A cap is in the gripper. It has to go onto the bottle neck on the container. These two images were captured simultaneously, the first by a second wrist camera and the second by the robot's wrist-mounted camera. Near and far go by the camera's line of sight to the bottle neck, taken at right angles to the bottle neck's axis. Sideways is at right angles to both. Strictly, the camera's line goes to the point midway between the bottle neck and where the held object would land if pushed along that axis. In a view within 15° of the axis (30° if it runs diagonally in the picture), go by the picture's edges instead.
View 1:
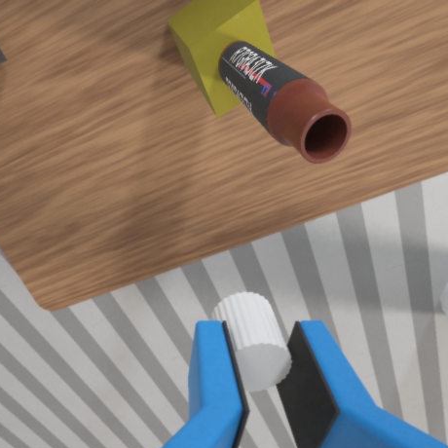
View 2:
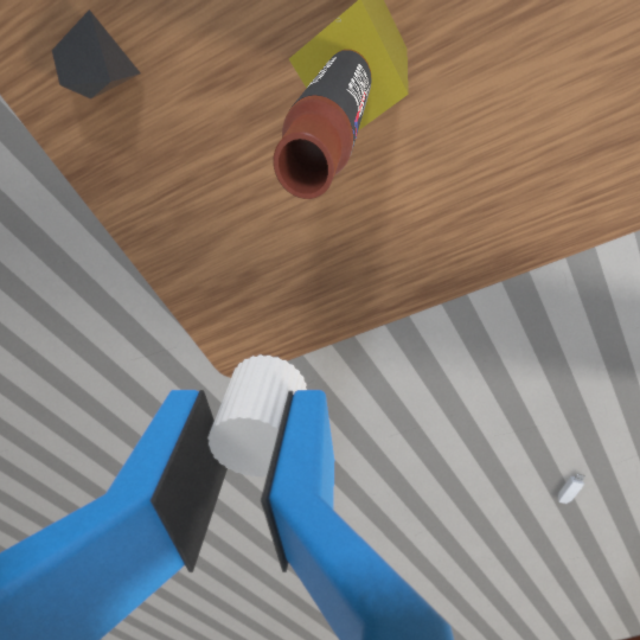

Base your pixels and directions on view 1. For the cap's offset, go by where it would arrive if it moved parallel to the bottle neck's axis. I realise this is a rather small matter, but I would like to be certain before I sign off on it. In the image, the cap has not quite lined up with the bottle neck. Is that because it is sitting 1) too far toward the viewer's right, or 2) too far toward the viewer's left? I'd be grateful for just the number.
2
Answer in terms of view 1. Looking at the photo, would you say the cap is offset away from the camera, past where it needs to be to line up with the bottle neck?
Yes
